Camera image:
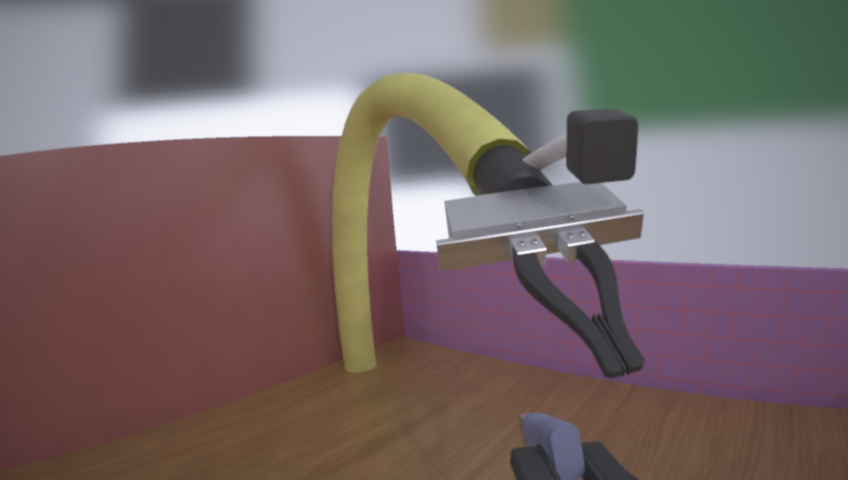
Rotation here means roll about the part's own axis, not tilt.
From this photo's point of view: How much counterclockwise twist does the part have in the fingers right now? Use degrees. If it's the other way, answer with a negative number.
11
